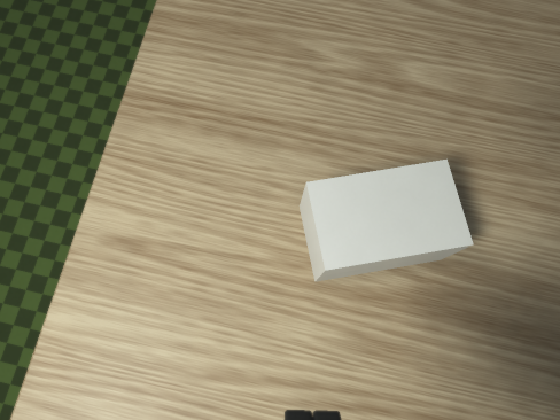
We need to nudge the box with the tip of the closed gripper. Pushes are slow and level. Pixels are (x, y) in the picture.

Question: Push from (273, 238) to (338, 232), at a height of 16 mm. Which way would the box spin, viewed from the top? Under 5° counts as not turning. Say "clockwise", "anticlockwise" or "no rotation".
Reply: no rotation
